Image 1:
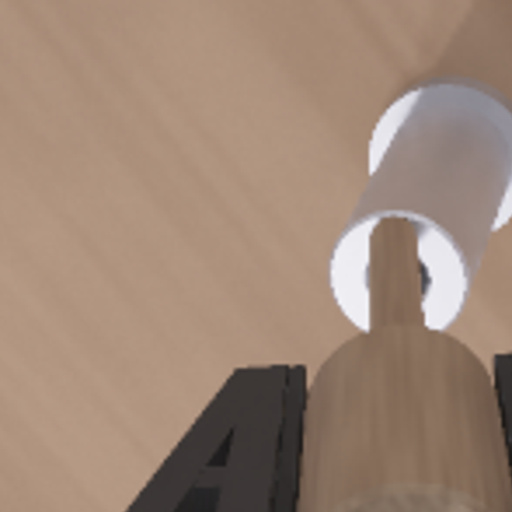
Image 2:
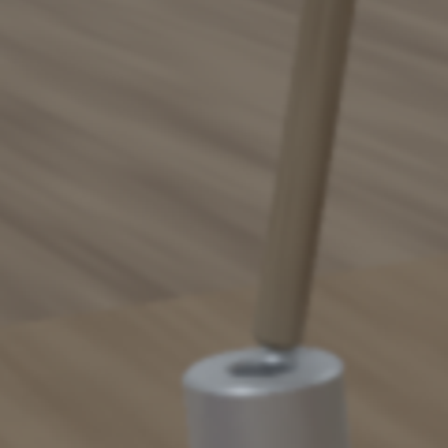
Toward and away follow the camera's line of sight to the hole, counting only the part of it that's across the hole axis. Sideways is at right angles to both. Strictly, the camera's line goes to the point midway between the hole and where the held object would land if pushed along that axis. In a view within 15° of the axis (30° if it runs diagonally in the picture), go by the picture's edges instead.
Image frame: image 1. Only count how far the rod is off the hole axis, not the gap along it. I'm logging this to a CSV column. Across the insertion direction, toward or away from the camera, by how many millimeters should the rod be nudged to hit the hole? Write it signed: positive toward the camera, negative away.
-4.0
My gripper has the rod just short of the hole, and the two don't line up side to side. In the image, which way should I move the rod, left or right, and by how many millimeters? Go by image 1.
Right, 2.0 mm
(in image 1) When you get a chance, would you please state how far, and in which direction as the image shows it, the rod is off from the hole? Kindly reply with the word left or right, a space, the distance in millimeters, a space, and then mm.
left 2.0 mm
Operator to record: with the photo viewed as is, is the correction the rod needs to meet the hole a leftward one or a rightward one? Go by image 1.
Rightward
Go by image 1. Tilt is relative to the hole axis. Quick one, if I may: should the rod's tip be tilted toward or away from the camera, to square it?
Toward
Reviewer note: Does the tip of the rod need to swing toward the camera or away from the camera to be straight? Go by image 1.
The tip needs to swing 11° toward the camera.
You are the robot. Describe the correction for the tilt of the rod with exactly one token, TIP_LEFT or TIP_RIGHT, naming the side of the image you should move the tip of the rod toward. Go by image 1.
TIP_RIGHT
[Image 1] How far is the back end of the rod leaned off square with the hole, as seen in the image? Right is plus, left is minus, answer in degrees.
8°
